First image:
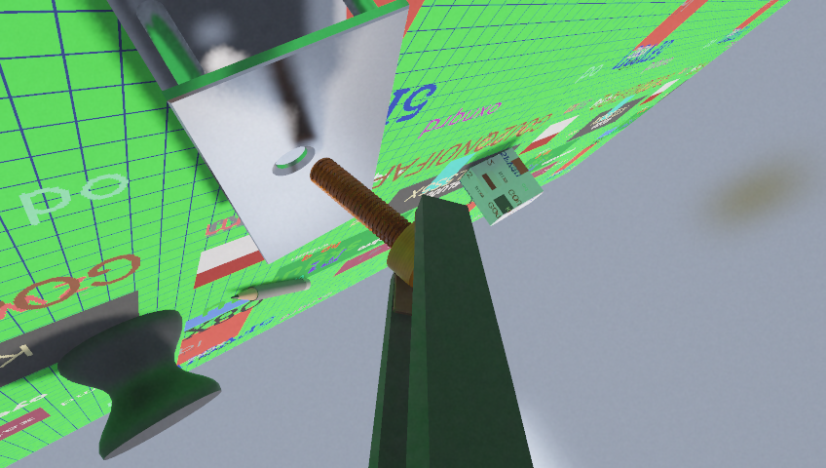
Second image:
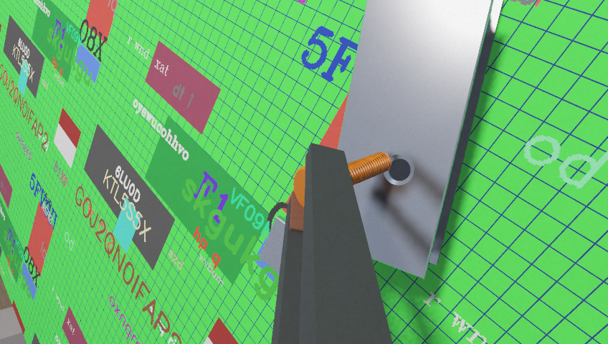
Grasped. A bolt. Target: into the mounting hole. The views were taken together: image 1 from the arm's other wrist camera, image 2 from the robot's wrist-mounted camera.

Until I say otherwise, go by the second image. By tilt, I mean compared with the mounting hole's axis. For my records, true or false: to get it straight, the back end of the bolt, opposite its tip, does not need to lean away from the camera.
True
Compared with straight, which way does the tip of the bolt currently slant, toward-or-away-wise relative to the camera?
Toward the camera
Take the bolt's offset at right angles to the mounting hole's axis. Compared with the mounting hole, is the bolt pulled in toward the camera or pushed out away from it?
Pushed out
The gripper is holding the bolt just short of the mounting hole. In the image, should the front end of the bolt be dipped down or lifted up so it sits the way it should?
down
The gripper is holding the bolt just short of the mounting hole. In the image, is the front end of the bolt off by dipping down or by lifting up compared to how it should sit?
up
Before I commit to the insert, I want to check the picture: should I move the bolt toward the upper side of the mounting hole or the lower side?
Move it toward the lower side in the picture.
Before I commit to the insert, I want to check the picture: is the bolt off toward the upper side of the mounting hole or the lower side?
It's off toward the upper side in the picture.
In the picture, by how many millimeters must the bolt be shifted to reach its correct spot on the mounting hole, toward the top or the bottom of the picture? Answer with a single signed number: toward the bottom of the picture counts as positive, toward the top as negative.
+2.8 mm
